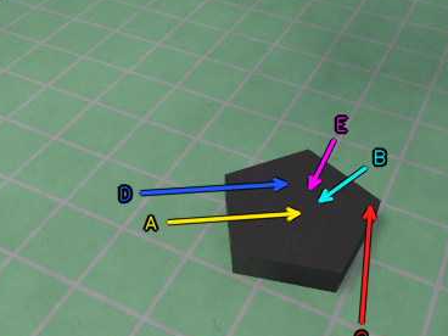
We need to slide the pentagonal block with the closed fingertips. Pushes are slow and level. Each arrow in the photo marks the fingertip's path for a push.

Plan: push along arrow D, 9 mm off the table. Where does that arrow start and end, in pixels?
From [141, 193] to [284, 183]

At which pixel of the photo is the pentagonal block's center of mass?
[295, 217]

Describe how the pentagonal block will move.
It slides, and turns clockwise by about 35° (seen from above).
